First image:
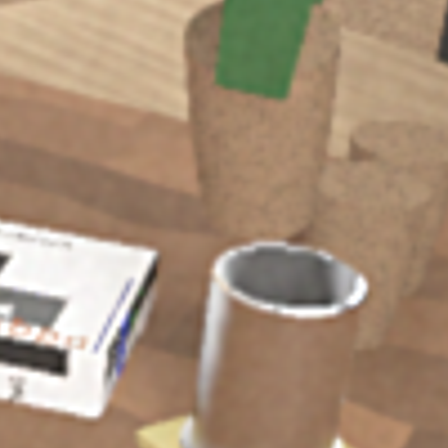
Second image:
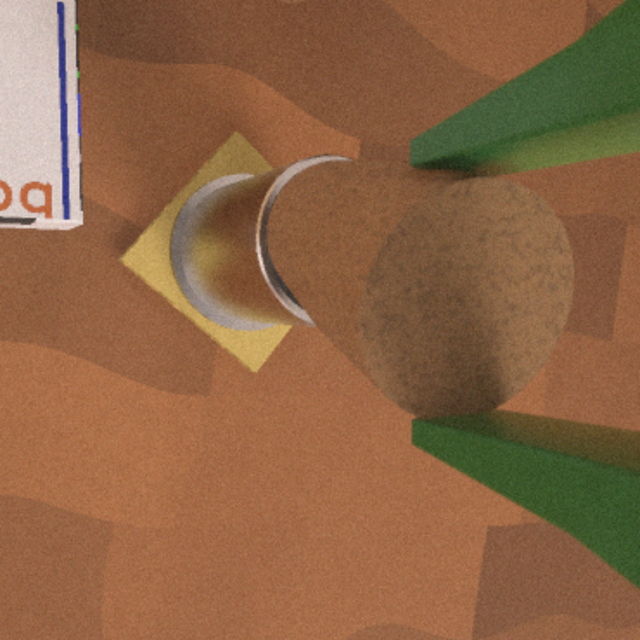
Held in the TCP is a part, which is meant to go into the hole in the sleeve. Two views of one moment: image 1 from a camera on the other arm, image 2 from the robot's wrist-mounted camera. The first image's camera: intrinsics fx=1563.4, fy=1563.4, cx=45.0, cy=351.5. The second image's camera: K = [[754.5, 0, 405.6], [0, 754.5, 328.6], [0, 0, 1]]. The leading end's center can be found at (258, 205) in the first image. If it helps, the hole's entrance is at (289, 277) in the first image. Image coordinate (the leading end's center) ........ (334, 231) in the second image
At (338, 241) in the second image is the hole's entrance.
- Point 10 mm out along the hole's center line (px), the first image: (296, 234)
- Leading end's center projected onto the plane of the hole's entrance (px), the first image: (249, 268)
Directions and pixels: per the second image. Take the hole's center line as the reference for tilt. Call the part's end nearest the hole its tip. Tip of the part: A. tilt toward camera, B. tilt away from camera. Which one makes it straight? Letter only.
A
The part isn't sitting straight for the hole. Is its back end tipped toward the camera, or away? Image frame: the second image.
Toward
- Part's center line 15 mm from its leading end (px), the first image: (259, 147)
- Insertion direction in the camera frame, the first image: [-0.07, 0.87, 0.50]
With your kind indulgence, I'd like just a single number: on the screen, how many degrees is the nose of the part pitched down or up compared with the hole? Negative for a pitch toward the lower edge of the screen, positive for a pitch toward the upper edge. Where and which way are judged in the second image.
+15°
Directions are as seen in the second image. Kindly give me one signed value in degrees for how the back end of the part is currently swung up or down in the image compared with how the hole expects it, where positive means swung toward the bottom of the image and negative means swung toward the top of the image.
+15°
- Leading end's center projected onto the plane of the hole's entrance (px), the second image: (295, 237)
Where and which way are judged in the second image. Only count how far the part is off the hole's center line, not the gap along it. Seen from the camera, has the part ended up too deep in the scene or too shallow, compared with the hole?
Too shallow
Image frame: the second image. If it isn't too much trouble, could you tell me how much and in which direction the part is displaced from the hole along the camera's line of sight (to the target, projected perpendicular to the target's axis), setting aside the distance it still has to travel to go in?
8.5 mm toward the camera
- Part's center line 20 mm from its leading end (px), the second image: (391, 261)
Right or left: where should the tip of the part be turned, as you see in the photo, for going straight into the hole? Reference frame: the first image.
left
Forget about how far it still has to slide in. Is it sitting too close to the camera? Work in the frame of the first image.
No
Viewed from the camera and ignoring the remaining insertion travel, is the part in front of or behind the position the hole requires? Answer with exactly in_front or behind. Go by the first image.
behind
